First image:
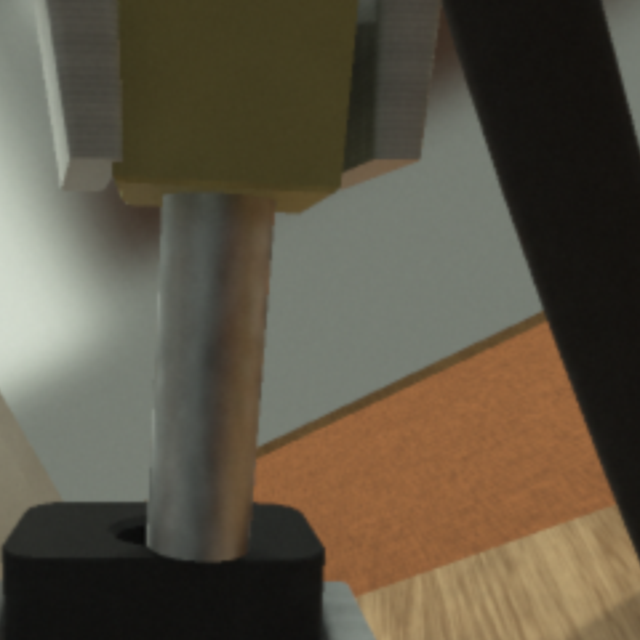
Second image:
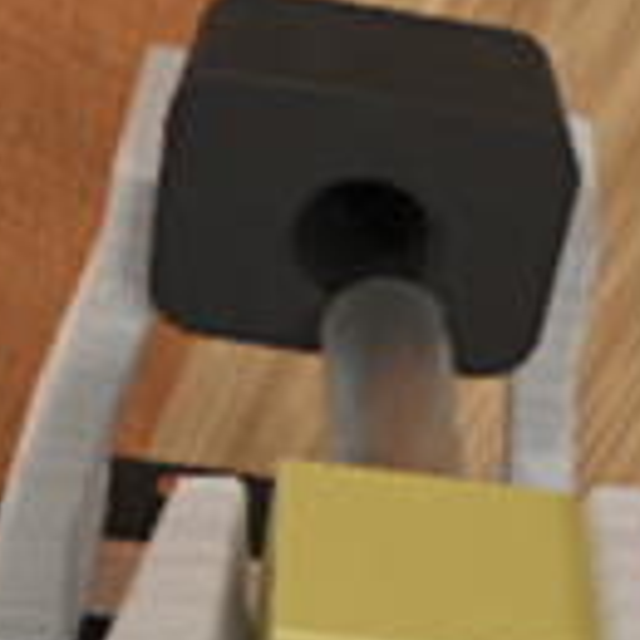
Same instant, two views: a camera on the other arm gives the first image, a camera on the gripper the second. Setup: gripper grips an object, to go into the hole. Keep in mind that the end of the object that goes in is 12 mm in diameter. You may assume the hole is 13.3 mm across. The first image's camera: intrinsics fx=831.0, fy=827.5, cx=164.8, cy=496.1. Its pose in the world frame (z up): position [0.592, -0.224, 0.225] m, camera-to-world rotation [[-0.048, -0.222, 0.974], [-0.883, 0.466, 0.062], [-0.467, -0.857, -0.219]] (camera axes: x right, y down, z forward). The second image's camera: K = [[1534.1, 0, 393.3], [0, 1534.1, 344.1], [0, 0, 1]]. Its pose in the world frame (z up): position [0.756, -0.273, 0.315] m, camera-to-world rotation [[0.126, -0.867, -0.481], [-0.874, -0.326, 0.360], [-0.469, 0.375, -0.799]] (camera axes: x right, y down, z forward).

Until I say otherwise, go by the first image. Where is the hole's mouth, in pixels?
[168, 529]

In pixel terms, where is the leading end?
[197, 545]

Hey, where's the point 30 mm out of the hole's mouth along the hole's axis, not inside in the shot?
[169, 286]

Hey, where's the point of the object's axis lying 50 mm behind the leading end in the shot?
[226, 80]

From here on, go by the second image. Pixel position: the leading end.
[384, 332]

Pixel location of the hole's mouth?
[363, 248]

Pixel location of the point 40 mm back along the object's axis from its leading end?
[403, 602]

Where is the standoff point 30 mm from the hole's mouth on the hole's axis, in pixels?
[356, 419]

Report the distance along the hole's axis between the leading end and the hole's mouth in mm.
0 mm

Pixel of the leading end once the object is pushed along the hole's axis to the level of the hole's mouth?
[384, 330]

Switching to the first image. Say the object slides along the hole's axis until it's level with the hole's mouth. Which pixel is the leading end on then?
[197, 548]

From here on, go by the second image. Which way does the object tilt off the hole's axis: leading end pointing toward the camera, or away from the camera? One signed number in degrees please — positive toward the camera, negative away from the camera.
1

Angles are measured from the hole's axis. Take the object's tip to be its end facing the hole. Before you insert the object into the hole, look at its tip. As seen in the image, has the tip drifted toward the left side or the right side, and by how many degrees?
The left side, 2 degrees

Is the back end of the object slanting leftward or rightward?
It slants rightward.

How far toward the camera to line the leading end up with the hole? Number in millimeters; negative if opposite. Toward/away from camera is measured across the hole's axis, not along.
9

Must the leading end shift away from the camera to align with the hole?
no

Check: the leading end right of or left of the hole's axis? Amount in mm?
right, 2 mm

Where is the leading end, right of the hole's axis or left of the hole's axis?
right
